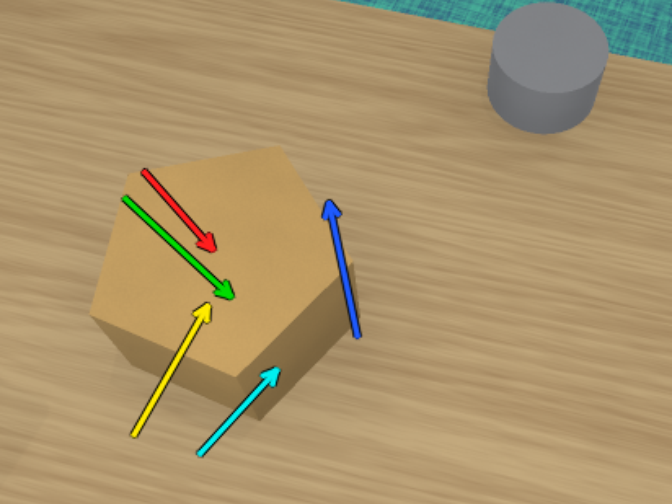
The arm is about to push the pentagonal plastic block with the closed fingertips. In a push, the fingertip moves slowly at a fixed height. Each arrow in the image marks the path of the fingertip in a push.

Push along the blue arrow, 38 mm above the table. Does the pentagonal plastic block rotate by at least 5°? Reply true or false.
true
